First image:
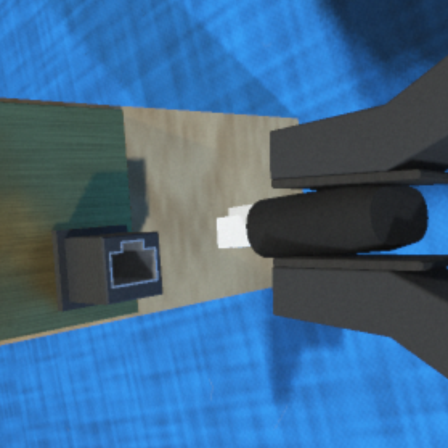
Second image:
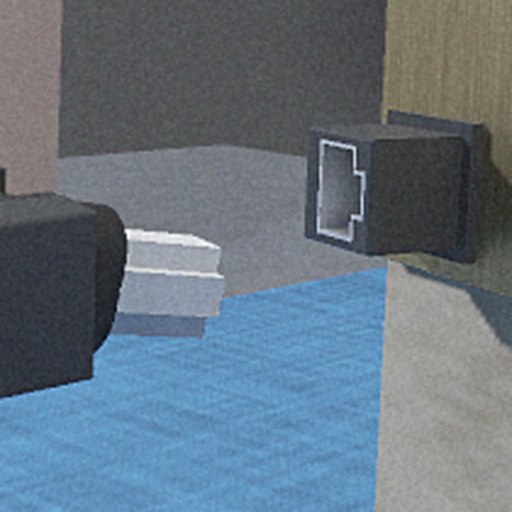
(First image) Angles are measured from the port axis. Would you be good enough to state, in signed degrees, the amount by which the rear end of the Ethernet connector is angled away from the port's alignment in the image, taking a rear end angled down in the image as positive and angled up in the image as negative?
-2°

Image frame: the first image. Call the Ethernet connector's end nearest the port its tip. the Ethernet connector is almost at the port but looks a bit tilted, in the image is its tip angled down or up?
its tip is angled down.

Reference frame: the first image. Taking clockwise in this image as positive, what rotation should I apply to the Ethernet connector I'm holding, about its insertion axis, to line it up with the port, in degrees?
-3°

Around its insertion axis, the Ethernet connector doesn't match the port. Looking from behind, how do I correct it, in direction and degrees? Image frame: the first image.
Counter-clockwise by 3°

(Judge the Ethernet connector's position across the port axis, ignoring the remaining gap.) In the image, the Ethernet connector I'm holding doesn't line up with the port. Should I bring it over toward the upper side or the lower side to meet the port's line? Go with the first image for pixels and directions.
lower

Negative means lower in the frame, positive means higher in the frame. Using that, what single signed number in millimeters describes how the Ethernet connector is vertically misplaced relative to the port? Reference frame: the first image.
+7.8 mm

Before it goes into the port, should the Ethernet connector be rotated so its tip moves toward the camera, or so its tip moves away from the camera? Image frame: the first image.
It should be rotated so its tip moves toward the camera.

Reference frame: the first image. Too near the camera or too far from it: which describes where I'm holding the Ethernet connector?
Too far from it.

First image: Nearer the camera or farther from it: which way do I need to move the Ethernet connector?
Nearer the camera.
